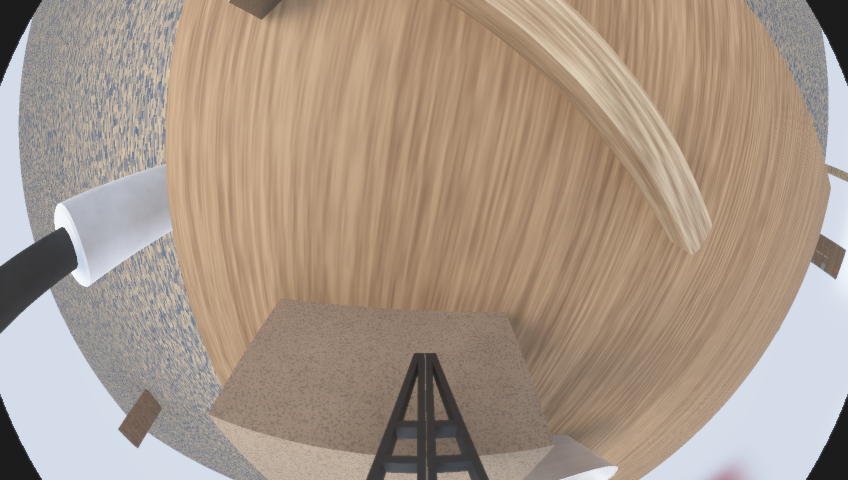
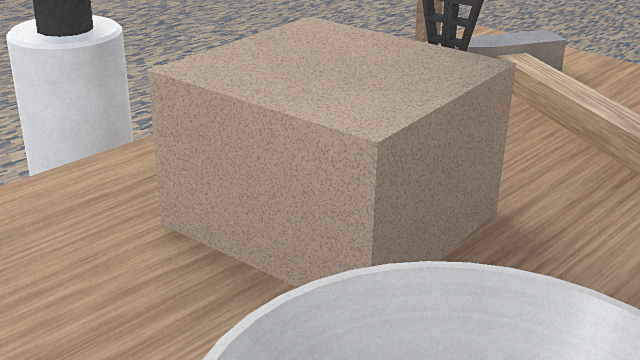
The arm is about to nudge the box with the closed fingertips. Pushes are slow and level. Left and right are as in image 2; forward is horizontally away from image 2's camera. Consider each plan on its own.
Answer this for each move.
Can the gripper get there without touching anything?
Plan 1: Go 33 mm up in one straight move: Yes.
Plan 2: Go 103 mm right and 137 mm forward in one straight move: Yes.
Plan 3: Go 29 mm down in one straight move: Yes.
